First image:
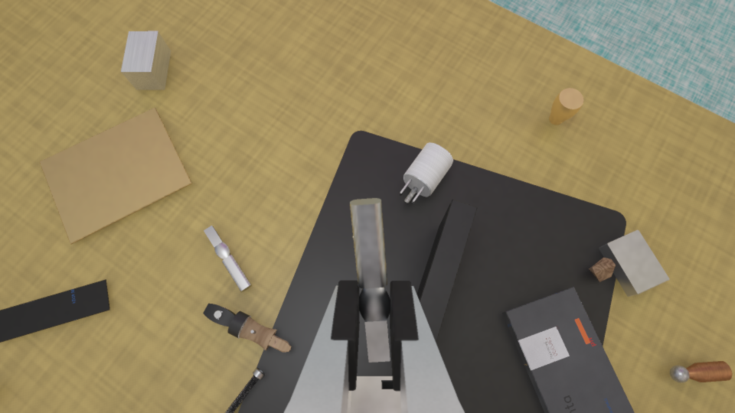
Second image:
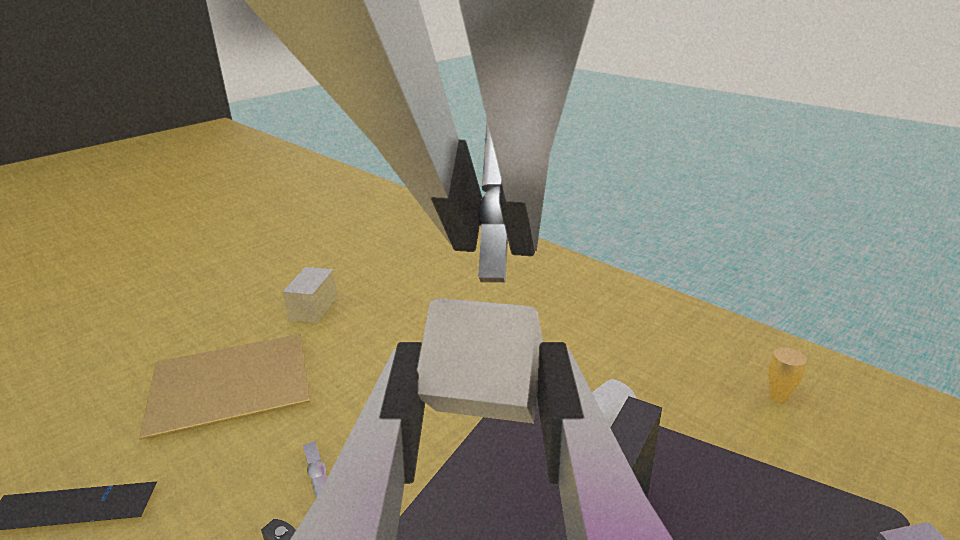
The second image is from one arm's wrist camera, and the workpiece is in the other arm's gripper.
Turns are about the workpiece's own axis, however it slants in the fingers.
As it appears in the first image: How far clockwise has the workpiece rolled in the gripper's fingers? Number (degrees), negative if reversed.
0
